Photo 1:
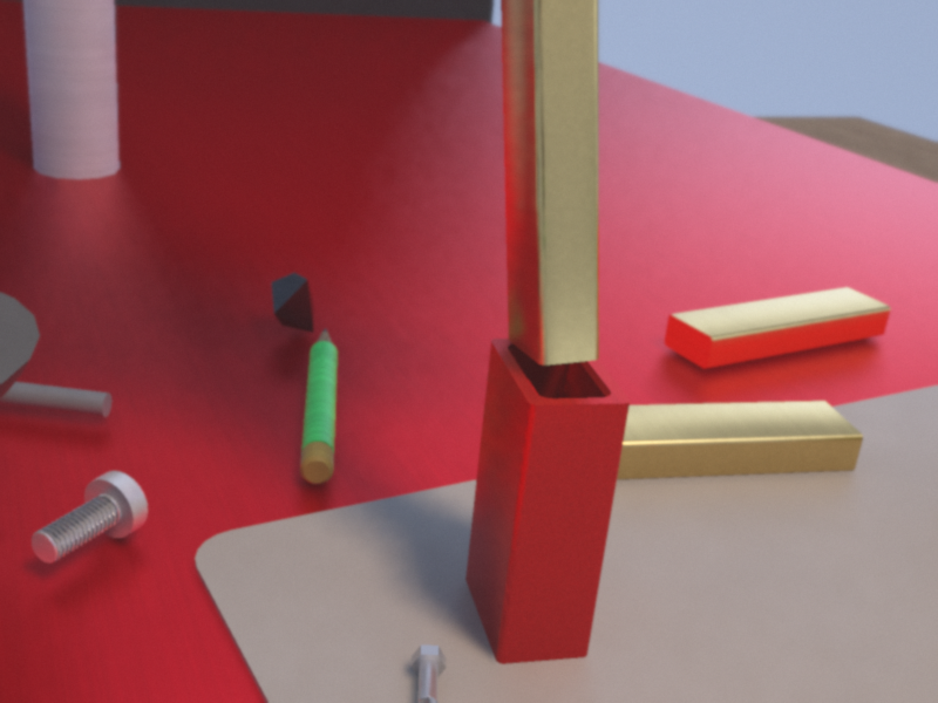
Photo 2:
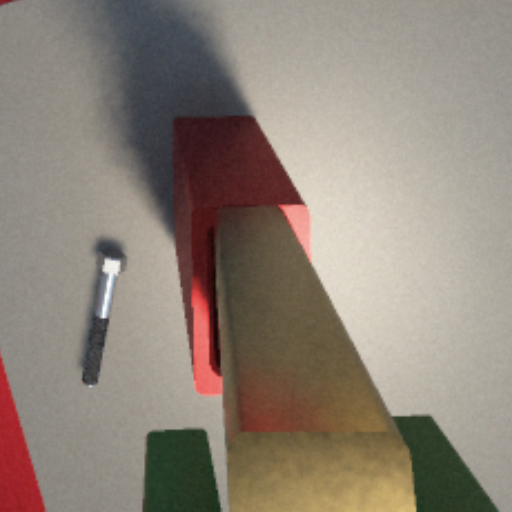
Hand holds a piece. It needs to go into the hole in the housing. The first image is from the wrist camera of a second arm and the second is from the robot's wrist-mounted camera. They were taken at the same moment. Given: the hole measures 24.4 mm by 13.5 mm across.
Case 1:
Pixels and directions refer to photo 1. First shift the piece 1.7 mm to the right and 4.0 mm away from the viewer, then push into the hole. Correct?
No. That move goes the wrong way. Swing the piece's rear end 8° to the right and 8° toward the viewer, pivoting on its tip. Move the piece 1.7 mm to the right and 4.0 mm toward the viewer. Then push it straight in.

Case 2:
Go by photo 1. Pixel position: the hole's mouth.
(557, 369)

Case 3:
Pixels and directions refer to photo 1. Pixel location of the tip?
(551, 348)

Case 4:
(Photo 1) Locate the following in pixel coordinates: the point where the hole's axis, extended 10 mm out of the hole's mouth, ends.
(563, 323)

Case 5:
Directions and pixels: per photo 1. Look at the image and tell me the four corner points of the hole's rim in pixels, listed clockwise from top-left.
(510, 345), (570, 344), (609, 395), (542, 396)

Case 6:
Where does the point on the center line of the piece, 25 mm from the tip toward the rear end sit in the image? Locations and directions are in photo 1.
(550, 227)

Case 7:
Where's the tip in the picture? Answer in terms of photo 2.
(253, 280)

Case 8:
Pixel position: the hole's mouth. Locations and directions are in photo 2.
(252, 299)

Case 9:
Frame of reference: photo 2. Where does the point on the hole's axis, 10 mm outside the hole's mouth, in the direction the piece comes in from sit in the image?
(261, 328)

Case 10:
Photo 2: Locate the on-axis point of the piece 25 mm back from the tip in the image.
(262, 324)

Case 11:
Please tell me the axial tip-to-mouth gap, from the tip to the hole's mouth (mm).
2.7 mm

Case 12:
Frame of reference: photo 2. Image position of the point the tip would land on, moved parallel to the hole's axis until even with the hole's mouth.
(250, 273)

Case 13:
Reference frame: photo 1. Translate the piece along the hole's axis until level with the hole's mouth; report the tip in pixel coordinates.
(550, 360)
